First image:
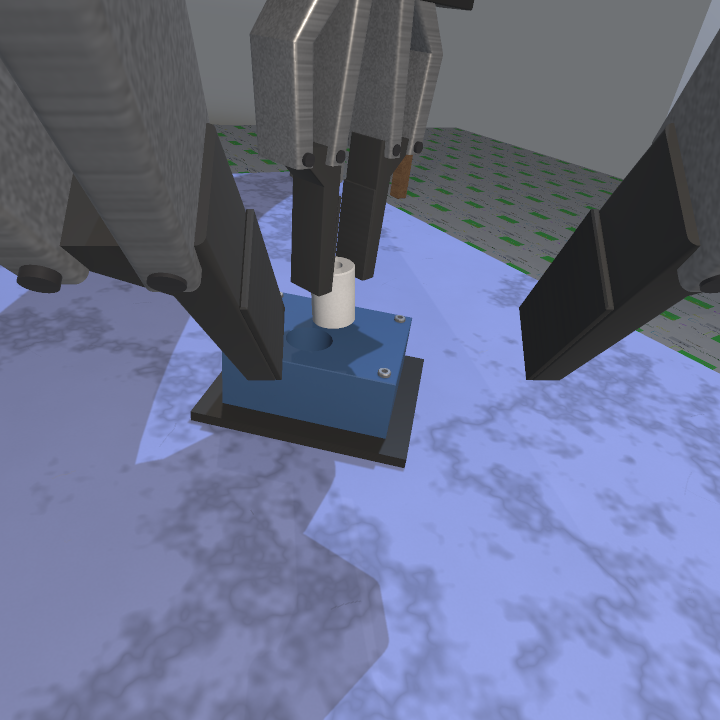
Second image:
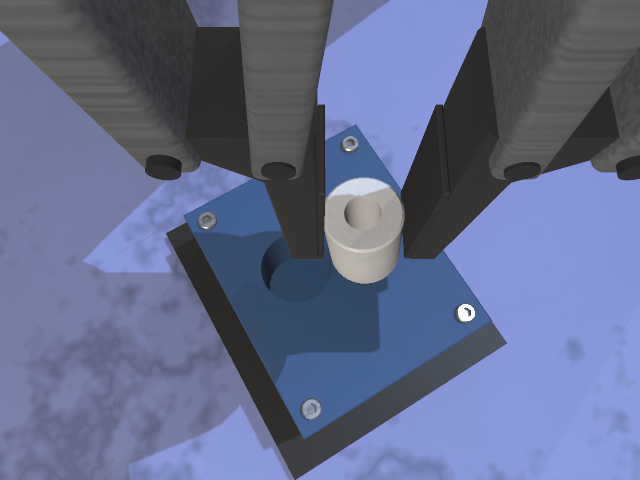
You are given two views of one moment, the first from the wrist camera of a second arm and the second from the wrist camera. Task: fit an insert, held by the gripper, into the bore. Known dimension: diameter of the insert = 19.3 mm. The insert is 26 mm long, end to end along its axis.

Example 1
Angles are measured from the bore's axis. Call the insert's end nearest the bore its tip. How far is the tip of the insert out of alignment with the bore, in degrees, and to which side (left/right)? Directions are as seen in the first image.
7 degrees, right
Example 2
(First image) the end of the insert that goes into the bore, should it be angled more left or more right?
left
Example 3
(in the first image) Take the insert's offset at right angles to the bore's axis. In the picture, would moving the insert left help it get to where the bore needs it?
Yes
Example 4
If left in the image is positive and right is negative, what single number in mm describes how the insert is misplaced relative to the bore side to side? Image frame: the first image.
-9.8 mm
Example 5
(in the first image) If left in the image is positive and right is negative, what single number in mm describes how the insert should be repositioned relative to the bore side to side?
+9.8 mm
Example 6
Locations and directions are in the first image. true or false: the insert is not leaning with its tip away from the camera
false
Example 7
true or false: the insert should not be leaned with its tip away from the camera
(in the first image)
true
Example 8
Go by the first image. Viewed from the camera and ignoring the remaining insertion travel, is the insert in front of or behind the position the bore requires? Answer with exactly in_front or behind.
behind
